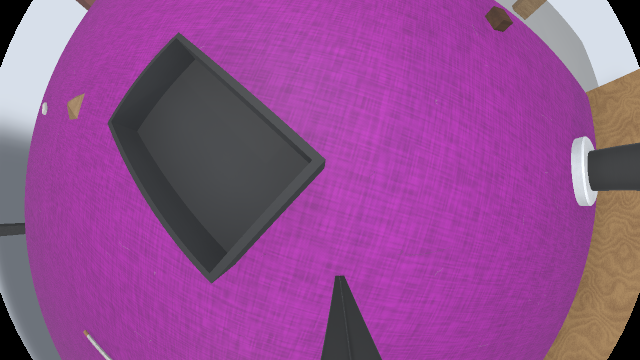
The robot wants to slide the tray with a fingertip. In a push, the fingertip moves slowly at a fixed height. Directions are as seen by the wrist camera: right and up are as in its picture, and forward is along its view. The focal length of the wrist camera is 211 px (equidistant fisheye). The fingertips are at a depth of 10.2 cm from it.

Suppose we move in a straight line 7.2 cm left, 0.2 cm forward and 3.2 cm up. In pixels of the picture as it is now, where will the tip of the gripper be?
(208, 221)

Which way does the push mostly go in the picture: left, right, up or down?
left

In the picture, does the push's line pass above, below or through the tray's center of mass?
Below it

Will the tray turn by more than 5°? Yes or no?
Yes

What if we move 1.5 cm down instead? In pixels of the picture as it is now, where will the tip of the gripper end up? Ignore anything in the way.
(338, 305)

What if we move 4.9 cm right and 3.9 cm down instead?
(413, 326)

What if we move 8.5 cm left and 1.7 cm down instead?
(199, 295)

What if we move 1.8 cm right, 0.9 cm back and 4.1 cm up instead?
(381, 209)
